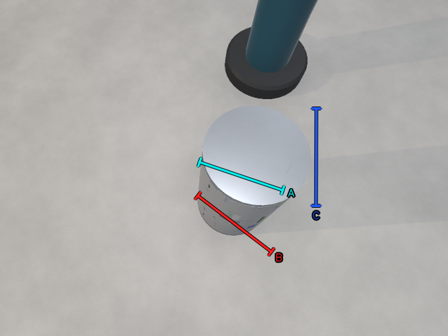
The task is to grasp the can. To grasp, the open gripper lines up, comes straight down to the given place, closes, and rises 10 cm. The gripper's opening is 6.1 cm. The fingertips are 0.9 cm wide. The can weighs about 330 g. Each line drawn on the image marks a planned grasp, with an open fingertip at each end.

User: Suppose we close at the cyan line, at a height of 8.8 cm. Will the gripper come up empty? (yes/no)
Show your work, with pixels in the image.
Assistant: Open fingertips: [199, 162] and [282, 190]
Way in: a finger hits the can at [297, 181].
Answer: yes
